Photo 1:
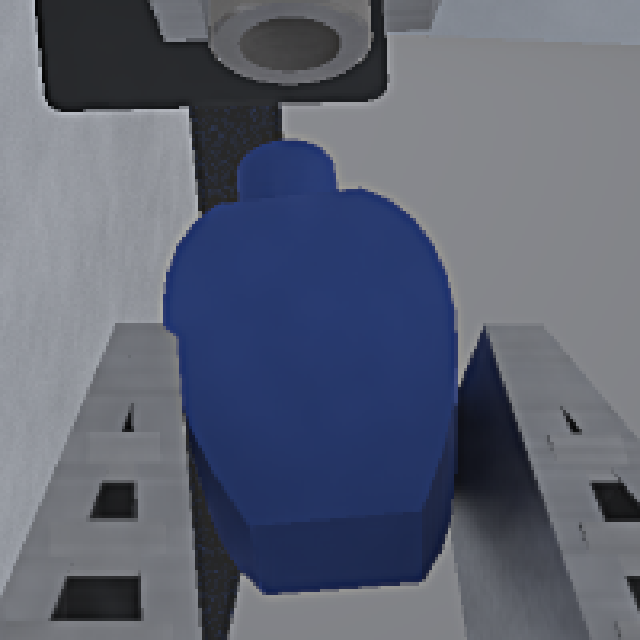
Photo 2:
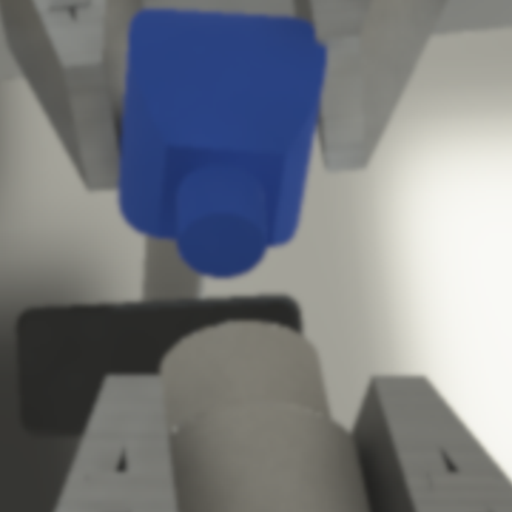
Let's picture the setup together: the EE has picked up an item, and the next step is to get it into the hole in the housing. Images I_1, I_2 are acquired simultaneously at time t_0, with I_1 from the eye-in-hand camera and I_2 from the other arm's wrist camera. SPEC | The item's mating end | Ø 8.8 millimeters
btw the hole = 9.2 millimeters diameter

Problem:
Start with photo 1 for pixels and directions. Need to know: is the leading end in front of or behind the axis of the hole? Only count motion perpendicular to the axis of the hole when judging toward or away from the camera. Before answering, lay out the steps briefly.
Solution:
Leading end at x=284, y=169, hole at x=290, y=45
Gap along the axis ≈ 10.0 mm
Pushed straight in, it lands at x=283, y=74
Its miss has a component of 28.8 px away from the viewer
Scale that way ≈ 5.68 px/mm
Offset = 28.8 / 5.68 = 5.1 mm
Final answer: Behind
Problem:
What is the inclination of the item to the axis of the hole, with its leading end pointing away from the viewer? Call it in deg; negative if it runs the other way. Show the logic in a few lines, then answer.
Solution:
If it were straight, the item would be seen about 63° from end-on
It's seen about 52° from end-on
Its tail end leans 63 - 52 = 11° toward the viewer, so its leading end points away from the viewer
Final answer: 11
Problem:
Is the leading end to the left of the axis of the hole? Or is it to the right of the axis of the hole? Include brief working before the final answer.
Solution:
Leading end at x=284, y=169, hole at x=290, y=45
Gap along the axis ≈ 10.0 mm
Pushed straight in, it lands at x=283, y=74
Its miss has a component of 7.4 px to the left
Scale that way ≈ 10.91 px/mm
Offset = 7.4 / 10.91 = 0.7 mm
Final answer: Left
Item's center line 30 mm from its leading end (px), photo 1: x=329, y=490
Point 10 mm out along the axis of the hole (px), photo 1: x=292, y=142
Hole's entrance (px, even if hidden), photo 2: x=238, y=364
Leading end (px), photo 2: x=222, y=246
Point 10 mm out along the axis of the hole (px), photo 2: x=225, y=277
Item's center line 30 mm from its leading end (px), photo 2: x=214, y=78
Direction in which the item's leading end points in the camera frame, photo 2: [-0.11, 0.55, -0.83]
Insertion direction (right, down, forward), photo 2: [0.00, 0.70, -0.72]
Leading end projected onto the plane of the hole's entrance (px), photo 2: x=235, y=333
